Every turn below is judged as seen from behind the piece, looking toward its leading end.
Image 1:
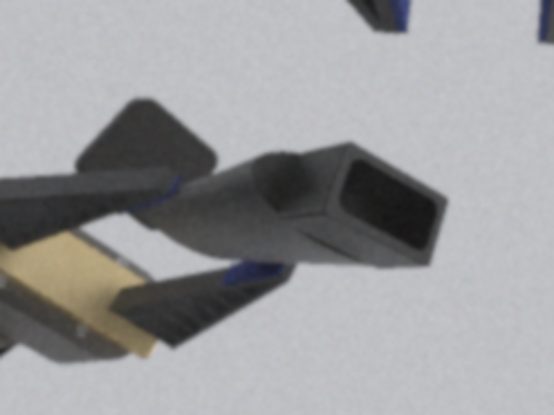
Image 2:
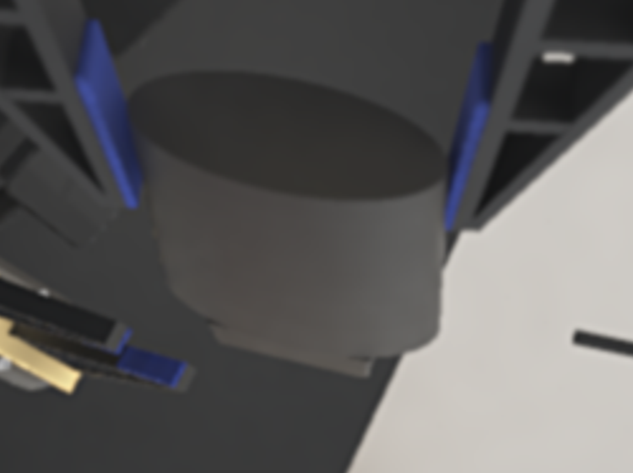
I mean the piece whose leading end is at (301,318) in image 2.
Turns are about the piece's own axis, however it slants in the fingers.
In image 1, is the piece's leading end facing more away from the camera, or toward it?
Toward
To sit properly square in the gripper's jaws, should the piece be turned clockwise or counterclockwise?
Counterclockwise
